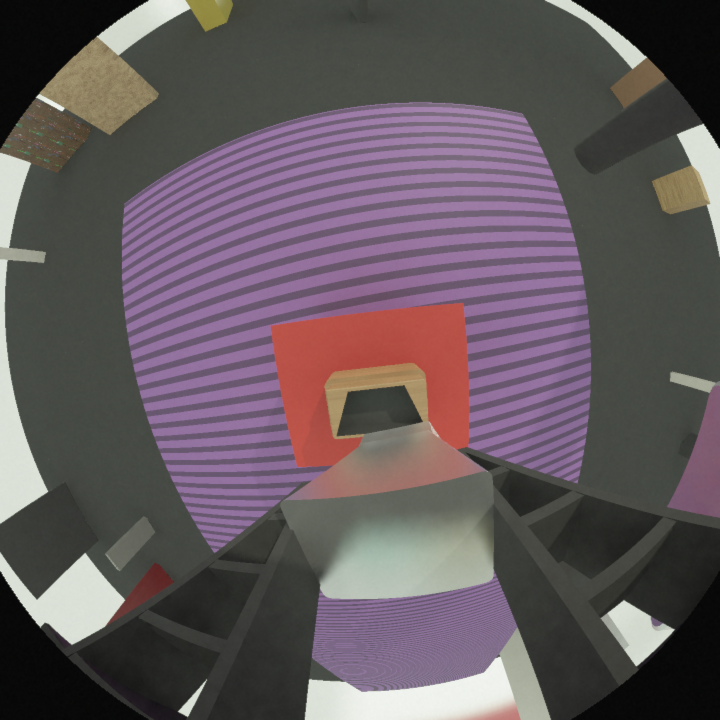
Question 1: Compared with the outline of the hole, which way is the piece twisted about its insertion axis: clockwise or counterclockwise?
It's twisted counterclockwise.

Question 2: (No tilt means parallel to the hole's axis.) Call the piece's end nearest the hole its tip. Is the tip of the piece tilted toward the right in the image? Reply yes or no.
yes

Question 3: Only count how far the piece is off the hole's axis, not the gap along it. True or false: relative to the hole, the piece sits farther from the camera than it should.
True

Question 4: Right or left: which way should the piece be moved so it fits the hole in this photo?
left

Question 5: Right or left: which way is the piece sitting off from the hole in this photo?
right

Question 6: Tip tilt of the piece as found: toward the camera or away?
As found, the tip is tilted 7° away from the camera.

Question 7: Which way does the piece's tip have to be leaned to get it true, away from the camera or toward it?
Toward

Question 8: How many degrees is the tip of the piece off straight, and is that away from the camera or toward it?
7°, away from the camera
